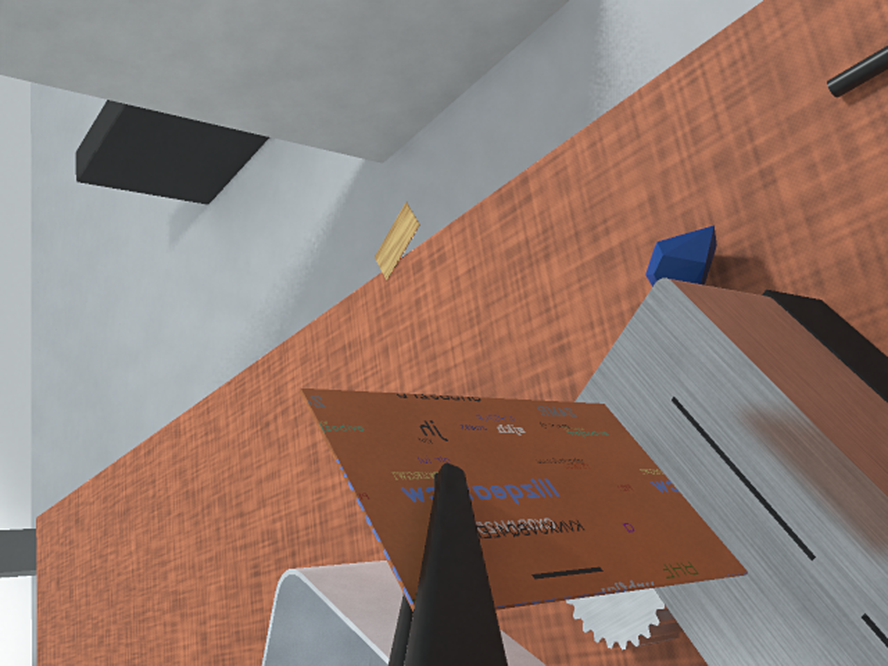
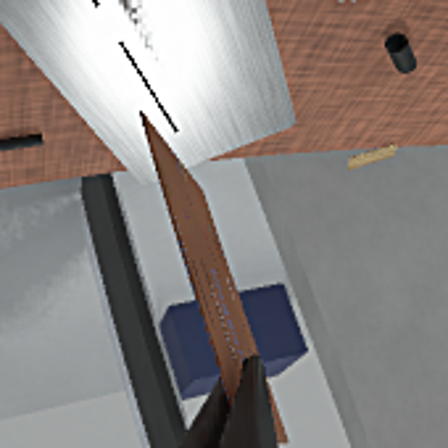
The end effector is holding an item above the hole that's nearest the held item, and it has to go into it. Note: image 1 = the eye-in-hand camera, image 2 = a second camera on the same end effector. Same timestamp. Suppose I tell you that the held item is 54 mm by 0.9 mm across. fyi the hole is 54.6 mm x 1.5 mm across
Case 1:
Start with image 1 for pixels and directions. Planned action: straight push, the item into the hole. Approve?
No. Shift the item 1.8 mm toward the top of the picture. Then guide it straight in.
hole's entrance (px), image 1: (737, 472)
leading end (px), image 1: (669, 482)
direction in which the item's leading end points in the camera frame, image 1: [0.79, 0.08, 0.61]
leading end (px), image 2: (175, 155)
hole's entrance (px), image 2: (151, 91)
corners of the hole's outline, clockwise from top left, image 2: (118, 43), (123, 41), (178, 130), (174, 132)
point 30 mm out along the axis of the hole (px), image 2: (175, 167)
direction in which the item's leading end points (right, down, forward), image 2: [-0.32, -0.92, 0.24]
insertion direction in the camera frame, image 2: [-0.33, -0.91, 0.24]
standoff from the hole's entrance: 26.9 mm
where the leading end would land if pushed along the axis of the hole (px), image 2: (153, 87)
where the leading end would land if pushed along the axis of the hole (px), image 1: (738, 479)
